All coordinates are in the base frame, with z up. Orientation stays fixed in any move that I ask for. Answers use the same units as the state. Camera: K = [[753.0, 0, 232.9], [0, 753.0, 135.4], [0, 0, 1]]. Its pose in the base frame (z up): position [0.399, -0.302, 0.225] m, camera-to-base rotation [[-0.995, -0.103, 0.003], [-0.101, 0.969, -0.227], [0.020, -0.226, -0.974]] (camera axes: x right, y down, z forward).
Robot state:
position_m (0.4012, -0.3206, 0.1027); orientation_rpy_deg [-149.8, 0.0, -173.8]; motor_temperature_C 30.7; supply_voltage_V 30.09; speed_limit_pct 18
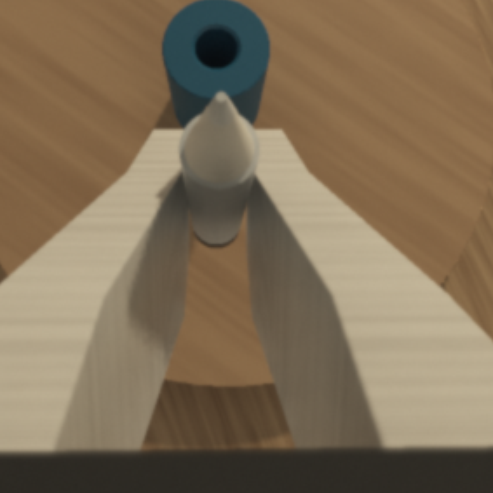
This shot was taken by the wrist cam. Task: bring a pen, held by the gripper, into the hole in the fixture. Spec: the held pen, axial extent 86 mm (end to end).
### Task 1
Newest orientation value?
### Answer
[-149.8, 0.0, -173.8]
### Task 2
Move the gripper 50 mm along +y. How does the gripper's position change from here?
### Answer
(0.0000, 0.0500, 0.0000)
